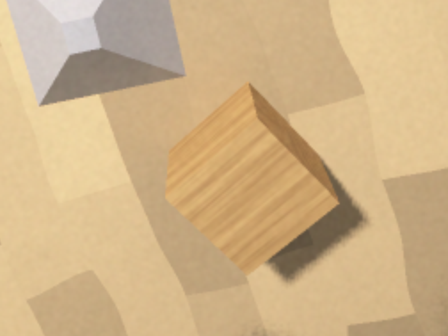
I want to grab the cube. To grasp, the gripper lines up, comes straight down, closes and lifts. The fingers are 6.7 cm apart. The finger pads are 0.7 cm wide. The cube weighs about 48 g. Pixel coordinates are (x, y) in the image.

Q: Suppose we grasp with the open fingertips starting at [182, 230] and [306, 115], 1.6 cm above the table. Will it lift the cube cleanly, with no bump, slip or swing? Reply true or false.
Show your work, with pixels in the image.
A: Way in: clear.
The fingers overlap it by 2.7 cm from their tips.
Width at the pads: 4.3 cm
Once gripped, the pads press on it head-on.
Weight: about 48 g
Center of mass: [247, 175], 0.0 cm horizontally from the middle of where it's gripped
The pads can hold that.
Answer: true
